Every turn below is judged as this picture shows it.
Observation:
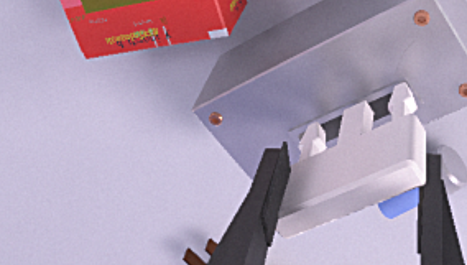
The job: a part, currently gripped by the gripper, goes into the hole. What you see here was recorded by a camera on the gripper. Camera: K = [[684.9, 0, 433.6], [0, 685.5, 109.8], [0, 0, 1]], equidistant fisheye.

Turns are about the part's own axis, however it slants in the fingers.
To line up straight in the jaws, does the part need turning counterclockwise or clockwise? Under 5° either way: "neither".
clockwise
